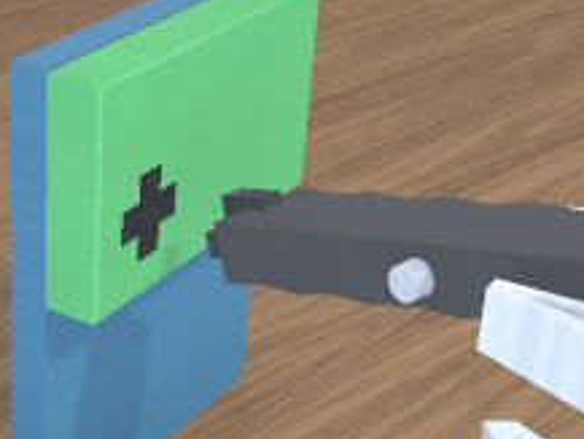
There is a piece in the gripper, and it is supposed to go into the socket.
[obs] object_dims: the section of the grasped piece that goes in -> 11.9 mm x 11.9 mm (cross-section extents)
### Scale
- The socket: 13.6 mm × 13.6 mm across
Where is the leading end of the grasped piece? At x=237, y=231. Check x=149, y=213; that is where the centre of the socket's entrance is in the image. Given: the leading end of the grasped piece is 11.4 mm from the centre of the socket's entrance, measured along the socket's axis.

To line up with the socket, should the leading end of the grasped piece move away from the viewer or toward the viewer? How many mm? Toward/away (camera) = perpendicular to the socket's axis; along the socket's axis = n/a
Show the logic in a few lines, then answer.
Tip at x=237, y=231, socket at x=149, y=213
Gap along the axis ≈ 11.4 mm
Pushed straight in, it lands at x=169, y=209
Its miss has a component of 18.4 px away from the viewer
Scale that way ≈ 3.38 px/mm
Offset = 18.4 / 3.38 = 5.4 mm
Final answer: toward, 5.4 mm
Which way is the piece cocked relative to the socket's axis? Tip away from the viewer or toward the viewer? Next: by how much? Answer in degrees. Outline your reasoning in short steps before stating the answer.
If it were straight, the piece would be seen about 64° from end-on
It's seen about 40° from end-on
Its back end leans 64 - 40 = 24° toward the viewer, so its tip points away from the viewer
Final answer: away, 24°
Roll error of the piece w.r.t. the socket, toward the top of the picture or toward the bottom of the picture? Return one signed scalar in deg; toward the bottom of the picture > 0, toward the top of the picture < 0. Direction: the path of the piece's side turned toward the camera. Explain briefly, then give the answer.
Across its tip, its midline runs from x=229, y=193 to x=245, y=269
Matched to the socket, that would run from x=229, y=193 to x=245, y=269
So it's rolled about 0°
Final answer: 0
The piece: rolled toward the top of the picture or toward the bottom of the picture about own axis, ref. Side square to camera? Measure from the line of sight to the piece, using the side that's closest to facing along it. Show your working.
Across its tip, its midline runs from x=229, y=193 to x=245, y=269
Square to the camera, that would run from x=241, y=191 to x=233, y=271
So it's rolled about 22° toward the bottom of the picture
Final answer: down
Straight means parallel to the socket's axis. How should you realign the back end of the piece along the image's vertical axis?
Tilt it down
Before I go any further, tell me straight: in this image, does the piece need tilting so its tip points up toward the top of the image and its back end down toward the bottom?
Yes
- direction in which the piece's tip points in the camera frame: [-0.62, -0.09, 0.78]
